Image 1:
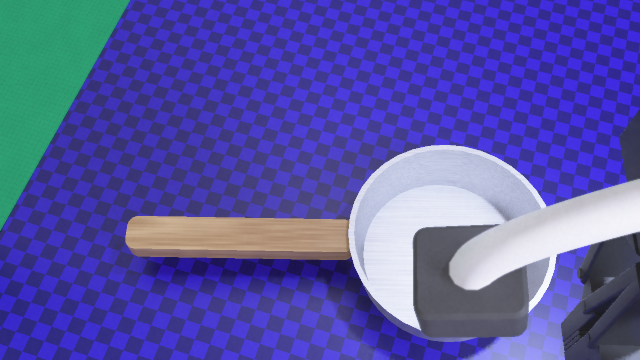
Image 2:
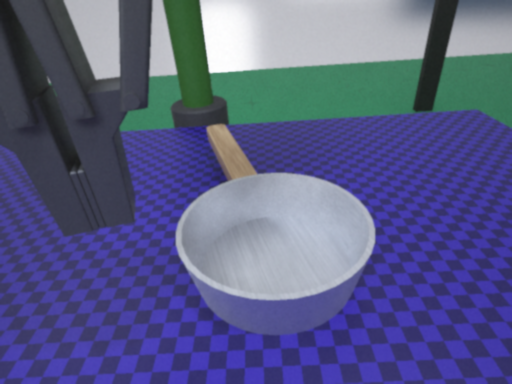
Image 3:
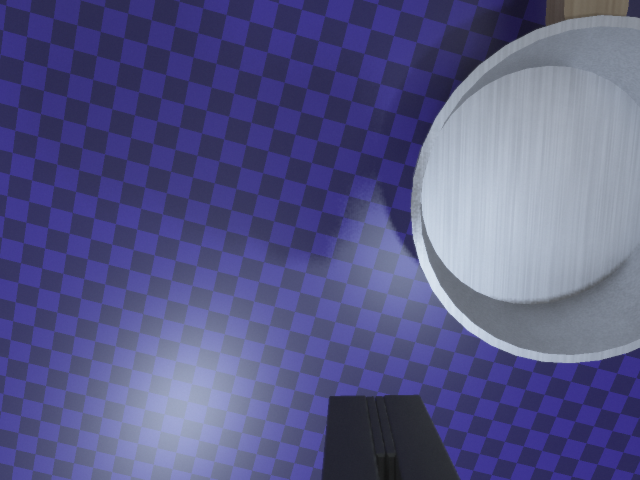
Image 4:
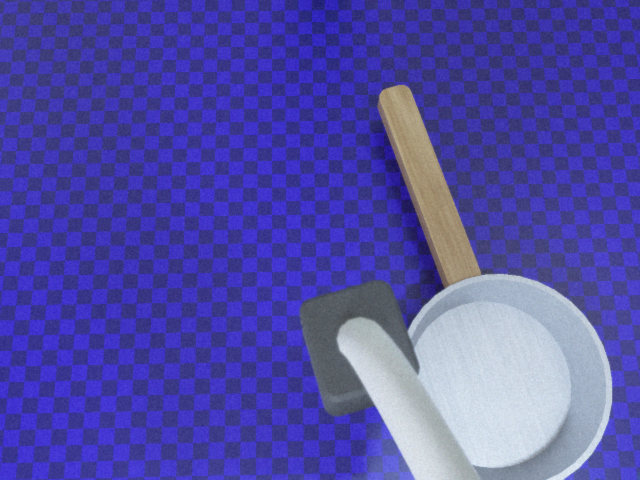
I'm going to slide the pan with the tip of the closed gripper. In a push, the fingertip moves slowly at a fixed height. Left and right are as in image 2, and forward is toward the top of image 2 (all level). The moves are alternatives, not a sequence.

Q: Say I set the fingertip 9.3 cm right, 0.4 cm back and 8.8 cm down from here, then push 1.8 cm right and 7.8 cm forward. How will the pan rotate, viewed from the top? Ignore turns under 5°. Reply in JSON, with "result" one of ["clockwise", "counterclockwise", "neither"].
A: {"result": "counterclockwise"}

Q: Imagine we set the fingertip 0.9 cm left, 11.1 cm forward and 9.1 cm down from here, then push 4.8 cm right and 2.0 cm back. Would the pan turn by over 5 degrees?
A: No.

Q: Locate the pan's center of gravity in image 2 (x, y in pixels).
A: (268, 238)

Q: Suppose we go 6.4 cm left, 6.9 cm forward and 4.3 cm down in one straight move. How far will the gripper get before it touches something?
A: All the way

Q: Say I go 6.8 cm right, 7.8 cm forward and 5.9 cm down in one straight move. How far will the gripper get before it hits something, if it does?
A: All the way
